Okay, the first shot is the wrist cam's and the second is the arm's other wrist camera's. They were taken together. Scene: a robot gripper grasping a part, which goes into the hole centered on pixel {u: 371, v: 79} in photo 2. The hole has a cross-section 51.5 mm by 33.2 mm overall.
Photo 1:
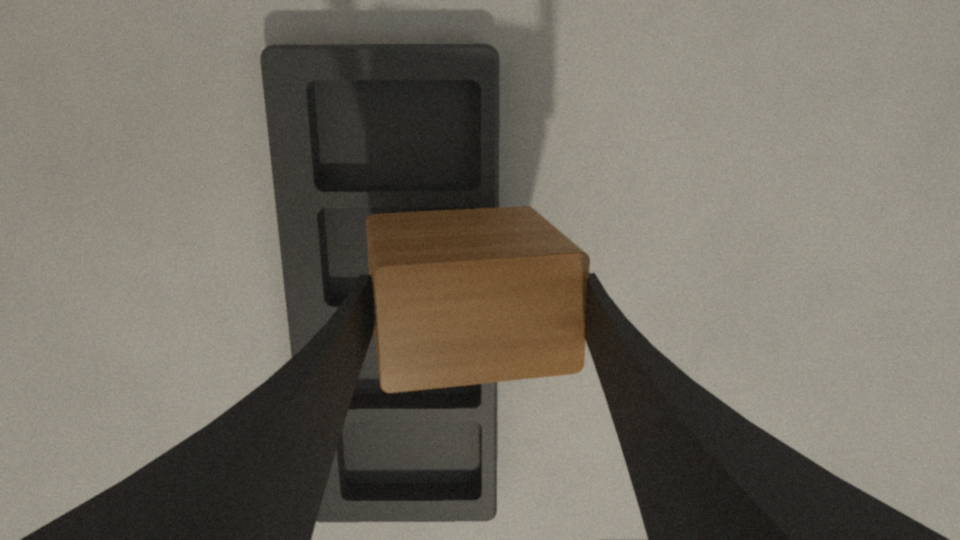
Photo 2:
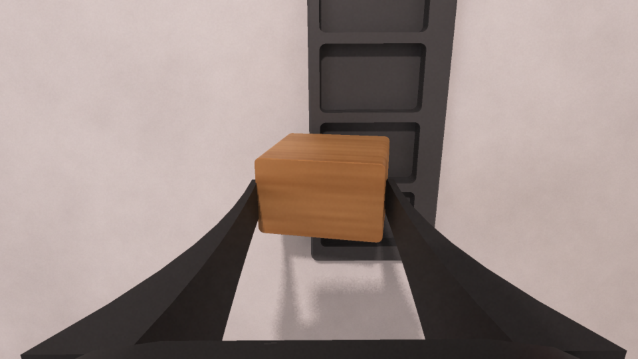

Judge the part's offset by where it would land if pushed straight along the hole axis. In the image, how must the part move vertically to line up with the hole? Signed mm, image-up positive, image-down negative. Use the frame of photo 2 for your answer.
+41.1 mm
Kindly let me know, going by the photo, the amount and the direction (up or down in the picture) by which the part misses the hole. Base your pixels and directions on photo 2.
Down, 41.1 mm
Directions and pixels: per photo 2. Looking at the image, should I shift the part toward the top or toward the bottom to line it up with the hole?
Shift it toward the top of the image.
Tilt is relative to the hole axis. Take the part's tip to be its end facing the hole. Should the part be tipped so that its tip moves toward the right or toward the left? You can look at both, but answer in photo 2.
Its tip should move toward the left.
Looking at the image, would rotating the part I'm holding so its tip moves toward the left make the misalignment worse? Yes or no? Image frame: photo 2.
No
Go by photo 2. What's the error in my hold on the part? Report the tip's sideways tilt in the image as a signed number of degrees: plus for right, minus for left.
11°
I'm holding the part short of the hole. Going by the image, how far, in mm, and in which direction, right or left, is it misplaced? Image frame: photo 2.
17.0 mm, left
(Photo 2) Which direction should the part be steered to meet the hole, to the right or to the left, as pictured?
It should be steered to the right.
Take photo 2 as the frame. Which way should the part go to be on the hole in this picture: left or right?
right
